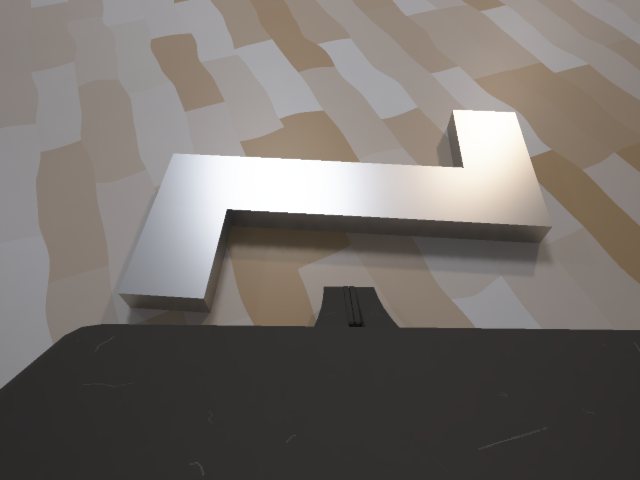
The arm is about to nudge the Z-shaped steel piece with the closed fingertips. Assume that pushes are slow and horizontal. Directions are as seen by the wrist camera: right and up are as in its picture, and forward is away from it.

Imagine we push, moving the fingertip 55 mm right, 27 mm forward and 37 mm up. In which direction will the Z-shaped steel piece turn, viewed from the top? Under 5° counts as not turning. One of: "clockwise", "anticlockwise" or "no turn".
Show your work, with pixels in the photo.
The push goes from (348, 290) to (474, 196).
In the photo, it goes mostly right.
The center of mass is at (349, 196).
The push's line passes below the center of mass.
Pushing right, below the center of mass, turns it counterclockwise.
Answer: anticlockwise
